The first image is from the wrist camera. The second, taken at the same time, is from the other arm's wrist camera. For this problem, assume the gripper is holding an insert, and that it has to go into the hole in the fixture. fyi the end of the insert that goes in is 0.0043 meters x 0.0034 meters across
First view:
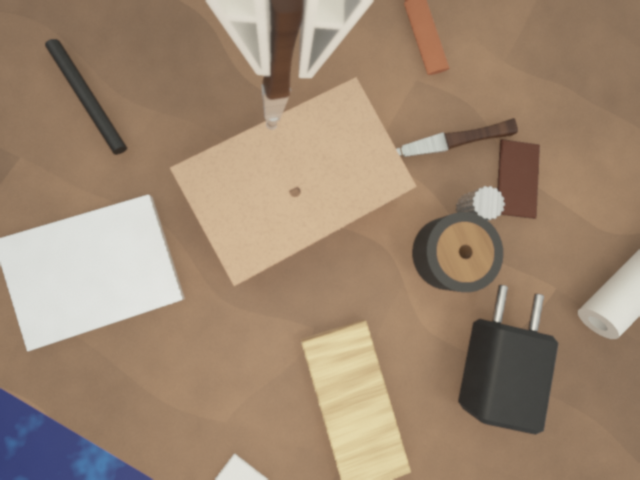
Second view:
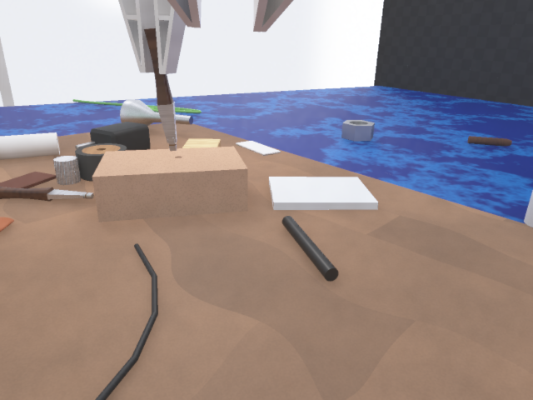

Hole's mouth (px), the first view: (294, 191)
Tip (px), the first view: (271, 125)
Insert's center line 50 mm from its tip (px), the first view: (282, 42)
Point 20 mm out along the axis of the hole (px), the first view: (297, 180)
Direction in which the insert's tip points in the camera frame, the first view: [-0.18, 0.16, 0.97]
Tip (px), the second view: (173, 150)
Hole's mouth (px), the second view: (178, 157)
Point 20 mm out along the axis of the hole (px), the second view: (176, 127)
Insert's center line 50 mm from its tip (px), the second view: (158, 61)
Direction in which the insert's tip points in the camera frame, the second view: [0.07, 0.90, 0.42]
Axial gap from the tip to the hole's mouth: 11.6 mm
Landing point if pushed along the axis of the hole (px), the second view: (174, 169)
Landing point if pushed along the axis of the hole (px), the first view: (271, 135)
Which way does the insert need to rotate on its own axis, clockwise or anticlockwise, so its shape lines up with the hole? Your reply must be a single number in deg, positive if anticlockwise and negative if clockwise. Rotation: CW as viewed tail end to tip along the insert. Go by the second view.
15
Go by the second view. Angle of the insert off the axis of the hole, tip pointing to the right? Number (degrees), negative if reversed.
5
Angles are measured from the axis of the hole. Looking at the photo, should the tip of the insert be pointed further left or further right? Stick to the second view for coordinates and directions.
It should be pointed further left.
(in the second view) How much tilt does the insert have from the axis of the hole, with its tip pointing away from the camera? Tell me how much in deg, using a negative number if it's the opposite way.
2
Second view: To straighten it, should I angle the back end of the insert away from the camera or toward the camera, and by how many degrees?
Away from the camera, 2 degrees
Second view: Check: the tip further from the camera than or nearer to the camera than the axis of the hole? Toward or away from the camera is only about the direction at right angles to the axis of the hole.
Nearer
